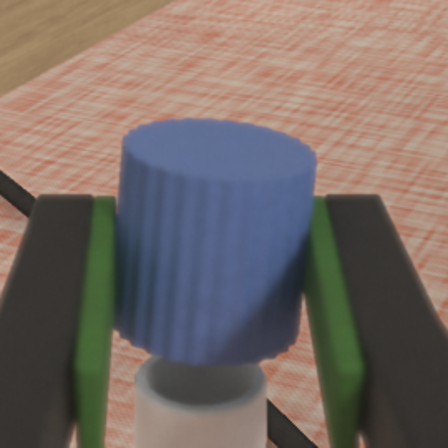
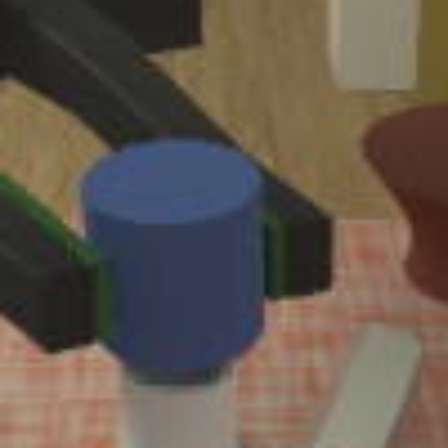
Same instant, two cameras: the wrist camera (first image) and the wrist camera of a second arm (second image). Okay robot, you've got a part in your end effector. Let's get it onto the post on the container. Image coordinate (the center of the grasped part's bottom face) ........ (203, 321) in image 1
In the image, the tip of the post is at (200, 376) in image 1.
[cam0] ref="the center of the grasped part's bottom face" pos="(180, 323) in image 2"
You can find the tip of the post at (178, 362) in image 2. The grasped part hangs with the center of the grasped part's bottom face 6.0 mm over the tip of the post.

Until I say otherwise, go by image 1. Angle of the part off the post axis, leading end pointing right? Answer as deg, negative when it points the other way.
-5
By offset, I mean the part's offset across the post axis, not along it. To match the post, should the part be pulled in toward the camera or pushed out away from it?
Pulled in
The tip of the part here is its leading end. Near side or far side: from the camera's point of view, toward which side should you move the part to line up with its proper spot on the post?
Near side
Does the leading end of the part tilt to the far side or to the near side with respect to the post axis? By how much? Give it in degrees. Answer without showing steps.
Near side, 3°
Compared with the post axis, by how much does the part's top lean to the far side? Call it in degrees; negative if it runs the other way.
3
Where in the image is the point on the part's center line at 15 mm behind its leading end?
(215, 189)
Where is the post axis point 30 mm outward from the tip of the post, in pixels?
(201, 115)
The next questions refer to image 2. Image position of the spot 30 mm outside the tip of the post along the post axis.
(177, 135)
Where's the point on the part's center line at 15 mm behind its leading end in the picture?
(173, 215)
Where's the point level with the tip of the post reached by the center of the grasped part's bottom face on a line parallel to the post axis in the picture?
(179, 366)
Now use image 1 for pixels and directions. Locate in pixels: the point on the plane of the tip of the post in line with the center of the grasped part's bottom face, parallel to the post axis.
(203, 371)
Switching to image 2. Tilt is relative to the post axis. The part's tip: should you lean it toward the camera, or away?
toward
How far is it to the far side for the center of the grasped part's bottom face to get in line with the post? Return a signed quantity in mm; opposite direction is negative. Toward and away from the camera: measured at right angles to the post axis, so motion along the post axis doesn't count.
1
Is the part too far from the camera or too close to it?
Too close to the camera, by 1 mm.
